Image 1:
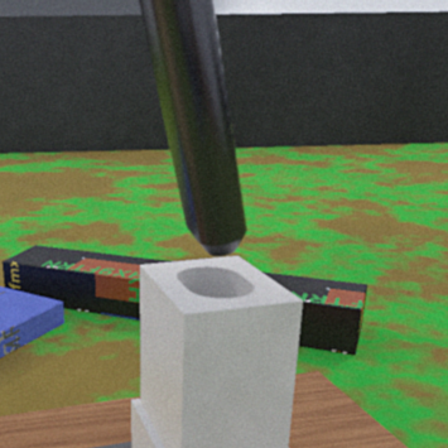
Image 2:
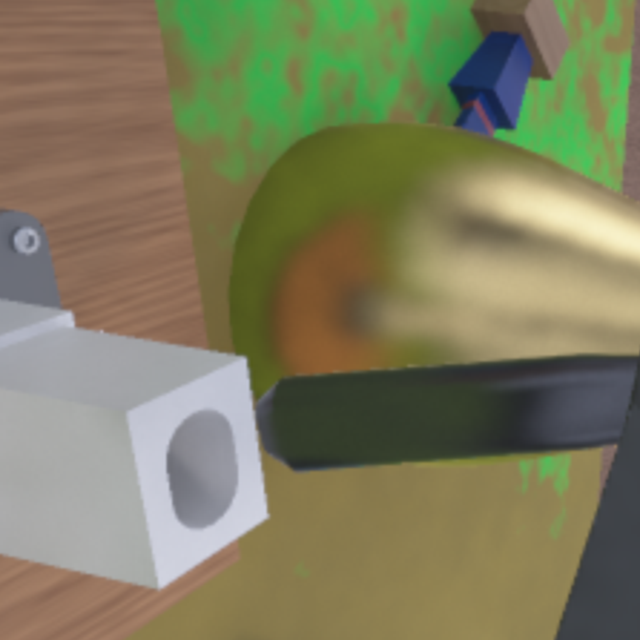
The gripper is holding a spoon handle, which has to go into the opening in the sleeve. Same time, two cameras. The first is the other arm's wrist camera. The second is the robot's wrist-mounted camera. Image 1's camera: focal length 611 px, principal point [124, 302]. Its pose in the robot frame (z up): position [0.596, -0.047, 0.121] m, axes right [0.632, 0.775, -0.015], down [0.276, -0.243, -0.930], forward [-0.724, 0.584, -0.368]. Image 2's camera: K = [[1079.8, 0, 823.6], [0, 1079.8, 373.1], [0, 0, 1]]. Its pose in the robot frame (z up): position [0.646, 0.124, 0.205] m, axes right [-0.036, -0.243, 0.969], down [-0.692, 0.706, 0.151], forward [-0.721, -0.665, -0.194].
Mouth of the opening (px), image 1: [214, 281]
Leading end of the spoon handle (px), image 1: [218, 244]
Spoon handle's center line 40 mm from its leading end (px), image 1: [178, 22]
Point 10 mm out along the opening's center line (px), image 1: [216, 235]
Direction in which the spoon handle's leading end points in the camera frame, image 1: [0.24, 0.81, 0.54]
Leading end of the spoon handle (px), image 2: [267, 426]
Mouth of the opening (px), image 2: [204, 469]
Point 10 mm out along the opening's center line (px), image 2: [258, 480]
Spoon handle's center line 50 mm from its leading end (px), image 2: [583, 401]
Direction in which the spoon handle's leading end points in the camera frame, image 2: [-1.00, 0.08, 0.00]
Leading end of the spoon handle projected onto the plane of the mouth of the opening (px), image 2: [210, 415]
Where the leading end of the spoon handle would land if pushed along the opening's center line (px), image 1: [216, 296]
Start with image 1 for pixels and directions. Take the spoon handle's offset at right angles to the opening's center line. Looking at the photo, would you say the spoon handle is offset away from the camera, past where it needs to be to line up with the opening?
No
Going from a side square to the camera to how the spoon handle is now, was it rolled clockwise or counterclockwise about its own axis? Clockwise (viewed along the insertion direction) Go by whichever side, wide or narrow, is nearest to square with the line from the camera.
Counterclockwise
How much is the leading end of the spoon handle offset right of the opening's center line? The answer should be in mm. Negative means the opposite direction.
+0.6
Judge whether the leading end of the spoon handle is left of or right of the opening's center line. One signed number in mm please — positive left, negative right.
-0.6
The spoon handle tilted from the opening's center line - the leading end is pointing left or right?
Right
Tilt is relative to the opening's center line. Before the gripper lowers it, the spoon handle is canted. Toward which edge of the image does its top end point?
Left
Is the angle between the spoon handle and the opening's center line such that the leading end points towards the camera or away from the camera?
Away
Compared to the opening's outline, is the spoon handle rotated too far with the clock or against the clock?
with
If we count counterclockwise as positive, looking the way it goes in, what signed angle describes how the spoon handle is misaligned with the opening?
-3°
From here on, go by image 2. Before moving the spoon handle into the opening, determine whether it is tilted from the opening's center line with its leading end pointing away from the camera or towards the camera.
Towards
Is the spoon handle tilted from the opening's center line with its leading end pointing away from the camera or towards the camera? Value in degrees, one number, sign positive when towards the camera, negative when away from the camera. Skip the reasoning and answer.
+9
